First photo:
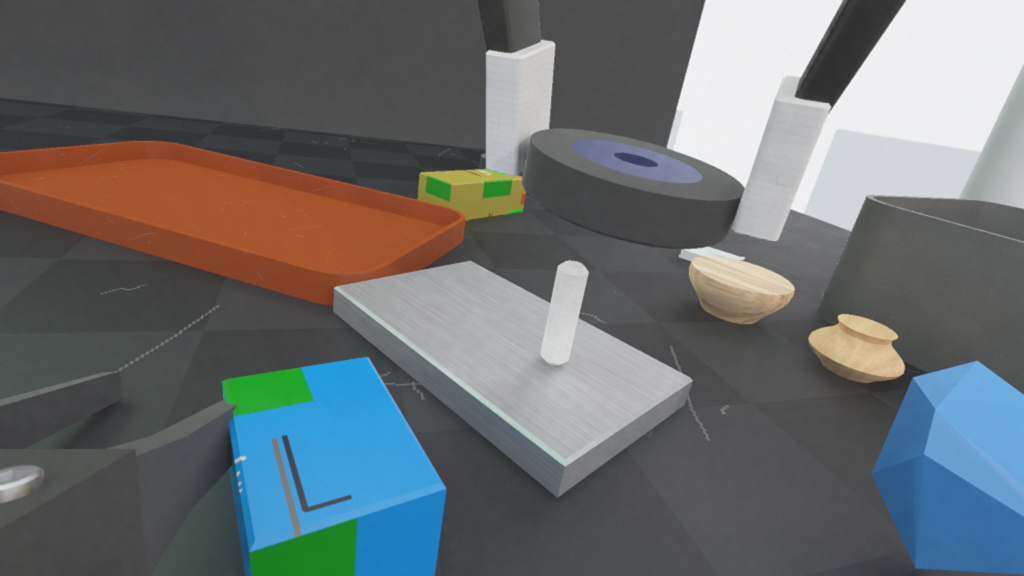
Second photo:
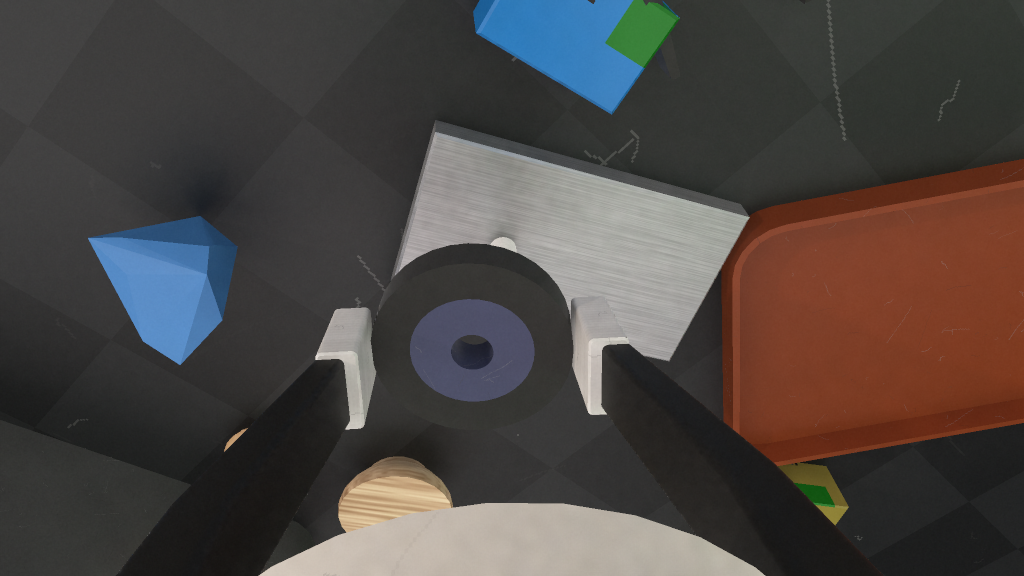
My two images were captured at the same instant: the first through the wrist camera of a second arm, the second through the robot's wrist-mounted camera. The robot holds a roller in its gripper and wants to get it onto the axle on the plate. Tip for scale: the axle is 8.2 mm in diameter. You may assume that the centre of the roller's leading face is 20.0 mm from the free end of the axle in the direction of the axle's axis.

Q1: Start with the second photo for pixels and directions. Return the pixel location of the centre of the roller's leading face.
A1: (474, 327)
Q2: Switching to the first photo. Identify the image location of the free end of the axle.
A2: (574, 264)
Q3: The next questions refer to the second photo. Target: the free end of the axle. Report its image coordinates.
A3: (509, 302)
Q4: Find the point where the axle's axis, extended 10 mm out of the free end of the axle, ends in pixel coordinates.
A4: (512, 323)
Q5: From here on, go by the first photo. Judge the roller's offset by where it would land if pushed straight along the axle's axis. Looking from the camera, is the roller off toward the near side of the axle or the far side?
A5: Near side
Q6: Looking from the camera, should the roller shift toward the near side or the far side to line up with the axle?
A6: Far side
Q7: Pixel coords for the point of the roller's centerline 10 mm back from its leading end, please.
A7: (635, 162)
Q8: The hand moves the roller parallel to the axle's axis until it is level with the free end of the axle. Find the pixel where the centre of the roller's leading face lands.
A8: (602, 283)
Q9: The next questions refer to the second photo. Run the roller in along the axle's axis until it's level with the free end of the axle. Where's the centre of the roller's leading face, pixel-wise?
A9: (471, 282)
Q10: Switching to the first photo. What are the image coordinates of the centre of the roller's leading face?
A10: (622, 204)
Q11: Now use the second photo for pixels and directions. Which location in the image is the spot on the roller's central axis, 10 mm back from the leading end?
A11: (472, 351)
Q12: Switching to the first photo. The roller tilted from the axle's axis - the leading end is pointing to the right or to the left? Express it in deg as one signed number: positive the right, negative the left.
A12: -3.3
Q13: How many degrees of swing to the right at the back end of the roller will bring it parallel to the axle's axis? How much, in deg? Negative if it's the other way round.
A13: -3.3
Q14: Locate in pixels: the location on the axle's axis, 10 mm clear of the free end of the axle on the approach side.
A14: (582, 228)
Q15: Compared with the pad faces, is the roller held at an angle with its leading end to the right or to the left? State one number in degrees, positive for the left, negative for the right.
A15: 4.4
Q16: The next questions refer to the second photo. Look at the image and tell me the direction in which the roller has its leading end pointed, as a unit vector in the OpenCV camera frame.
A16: [0.00, -0.50, 0.86]
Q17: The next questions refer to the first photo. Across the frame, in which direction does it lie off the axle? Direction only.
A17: right
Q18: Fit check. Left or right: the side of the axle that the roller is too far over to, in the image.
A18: Right
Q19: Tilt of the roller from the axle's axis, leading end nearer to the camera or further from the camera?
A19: Further
